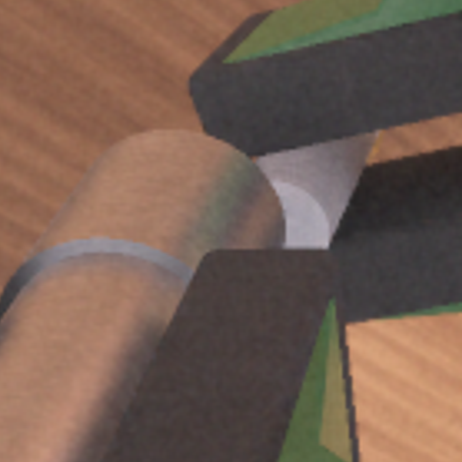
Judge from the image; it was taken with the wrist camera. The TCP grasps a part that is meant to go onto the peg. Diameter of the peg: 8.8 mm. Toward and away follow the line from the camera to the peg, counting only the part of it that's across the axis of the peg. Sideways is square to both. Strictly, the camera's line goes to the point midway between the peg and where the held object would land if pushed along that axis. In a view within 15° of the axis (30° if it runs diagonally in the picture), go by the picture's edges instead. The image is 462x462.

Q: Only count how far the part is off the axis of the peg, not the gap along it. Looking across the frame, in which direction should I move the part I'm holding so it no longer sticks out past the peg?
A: To the right.

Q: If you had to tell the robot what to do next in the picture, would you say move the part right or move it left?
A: I'd say move it right.

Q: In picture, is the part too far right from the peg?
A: No

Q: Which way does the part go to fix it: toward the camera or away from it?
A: Away from the camera, 3 mm.

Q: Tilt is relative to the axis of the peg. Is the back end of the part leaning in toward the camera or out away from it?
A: away

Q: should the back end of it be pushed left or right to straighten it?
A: left

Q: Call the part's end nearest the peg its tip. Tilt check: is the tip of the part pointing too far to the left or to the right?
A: left

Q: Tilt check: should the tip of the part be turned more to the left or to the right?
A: right
